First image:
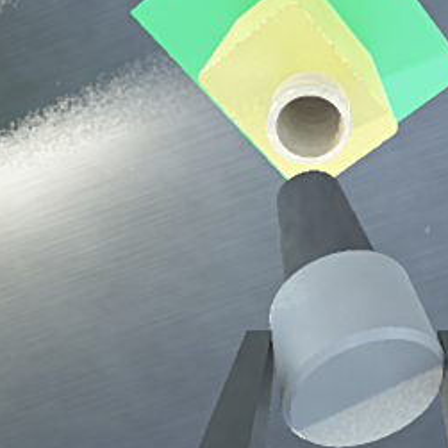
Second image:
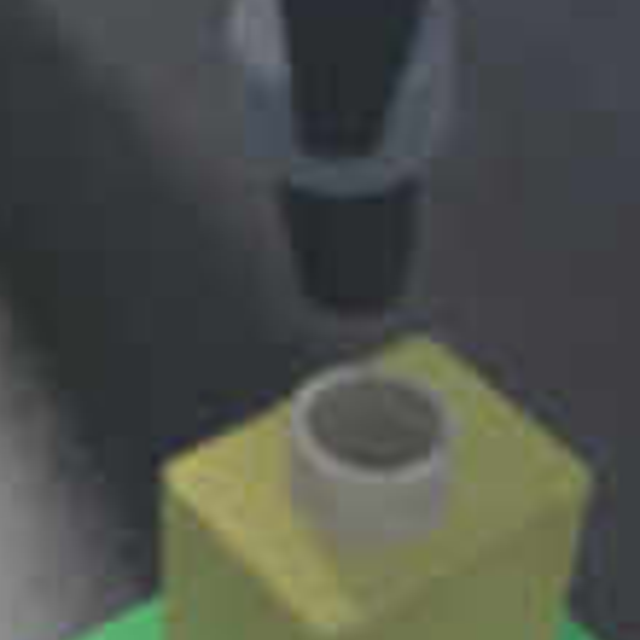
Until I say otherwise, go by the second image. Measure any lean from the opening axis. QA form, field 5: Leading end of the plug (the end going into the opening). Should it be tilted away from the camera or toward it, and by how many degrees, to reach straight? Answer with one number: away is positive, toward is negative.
-12°

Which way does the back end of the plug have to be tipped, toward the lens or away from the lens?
Away from the lens

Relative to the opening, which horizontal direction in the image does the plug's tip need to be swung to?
Left

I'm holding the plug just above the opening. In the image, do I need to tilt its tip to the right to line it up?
No

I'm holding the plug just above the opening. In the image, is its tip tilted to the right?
Yes

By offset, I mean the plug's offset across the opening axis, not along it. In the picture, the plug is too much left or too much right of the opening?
Too much left

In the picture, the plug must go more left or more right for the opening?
More right

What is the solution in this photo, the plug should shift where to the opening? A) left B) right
B
